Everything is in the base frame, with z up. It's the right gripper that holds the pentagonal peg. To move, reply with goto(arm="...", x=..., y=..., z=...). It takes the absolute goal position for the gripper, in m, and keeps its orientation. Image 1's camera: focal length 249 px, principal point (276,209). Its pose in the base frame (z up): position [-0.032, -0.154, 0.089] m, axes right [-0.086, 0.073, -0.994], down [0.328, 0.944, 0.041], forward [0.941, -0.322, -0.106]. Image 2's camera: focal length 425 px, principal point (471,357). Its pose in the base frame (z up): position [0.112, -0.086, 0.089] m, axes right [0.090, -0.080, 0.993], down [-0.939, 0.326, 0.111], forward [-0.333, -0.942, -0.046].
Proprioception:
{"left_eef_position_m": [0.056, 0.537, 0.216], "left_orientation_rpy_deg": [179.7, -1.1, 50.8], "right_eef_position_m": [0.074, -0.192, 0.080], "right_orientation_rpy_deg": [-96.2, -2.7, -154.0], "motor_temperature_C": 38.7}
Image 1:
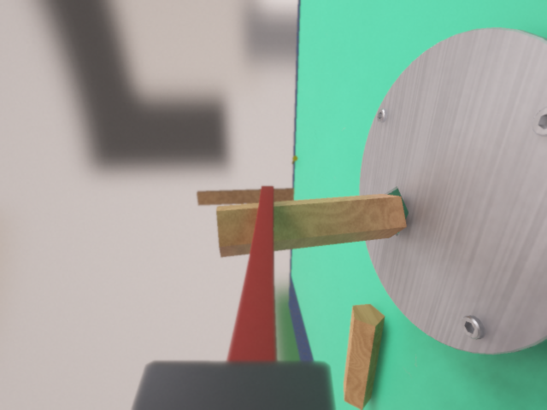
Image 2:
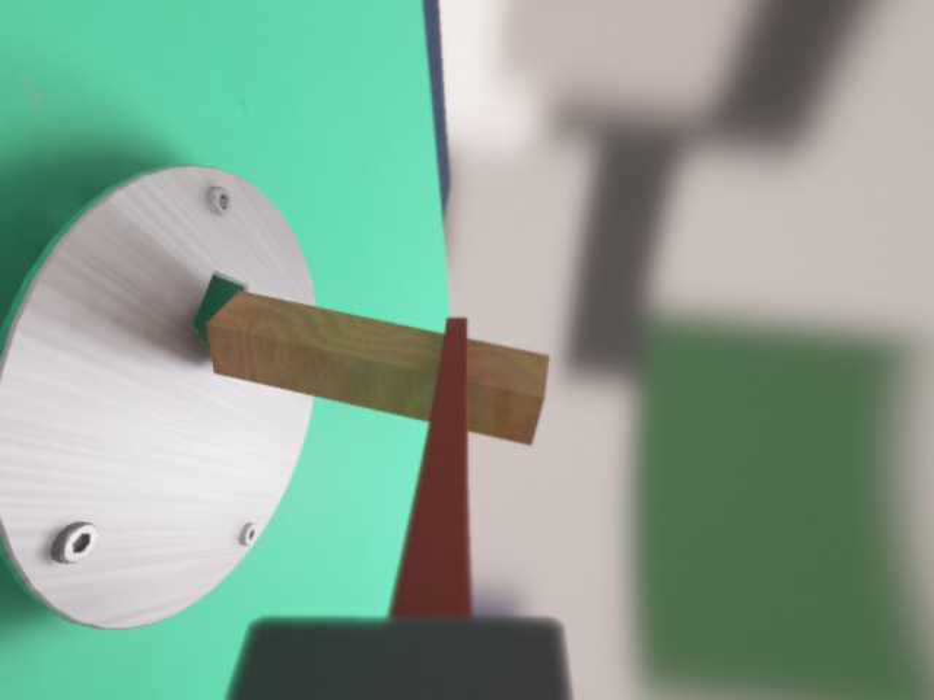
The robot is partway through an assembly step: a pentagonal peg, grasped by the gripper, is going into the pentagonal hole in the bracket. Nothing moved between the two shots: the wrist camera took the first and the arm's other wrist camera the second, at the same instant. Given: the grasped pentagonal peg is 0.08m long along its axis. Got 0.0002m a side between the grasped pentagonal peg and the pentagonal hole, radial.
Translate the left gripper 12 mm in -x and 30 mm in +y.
goto(arm="left", x=0.044, y=0.567, z=0.216)
